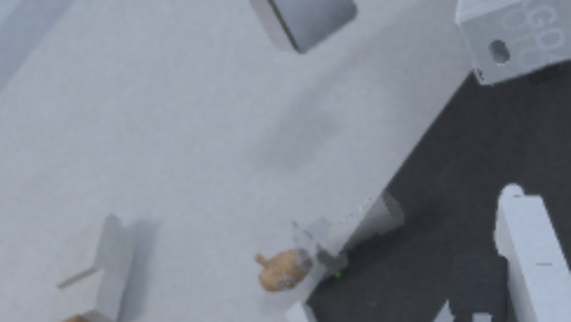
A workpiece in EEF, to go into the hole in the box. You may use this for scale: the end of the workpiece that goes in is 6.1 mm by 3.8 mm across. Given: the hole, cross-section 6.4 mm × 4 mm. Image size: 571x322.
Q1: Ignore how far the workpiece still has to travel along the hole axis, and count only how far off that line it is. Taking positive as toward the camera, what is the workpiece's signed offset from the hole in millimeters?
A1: +0.9 mm

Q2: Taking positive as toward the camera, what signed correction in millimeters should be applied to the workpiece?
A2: -0.9 mm

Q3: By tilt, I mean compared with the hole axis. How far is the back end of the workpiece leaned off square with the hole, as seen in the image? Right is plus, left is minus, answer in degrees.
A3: 10.2°

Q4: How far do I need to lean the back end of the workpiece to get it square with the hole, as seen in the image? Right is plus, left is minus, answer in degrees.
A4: -10.2°

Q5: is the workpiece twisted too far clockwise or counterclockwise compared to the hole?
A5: clockwise

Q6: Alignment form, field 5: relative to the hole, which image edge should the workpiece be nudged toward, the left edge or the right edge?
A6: Left edge

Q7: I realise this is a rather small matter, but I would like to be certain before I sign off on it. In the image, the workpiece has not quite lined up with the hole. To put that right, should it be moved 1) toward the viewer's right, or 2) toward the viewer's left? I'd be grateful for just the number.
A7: 2
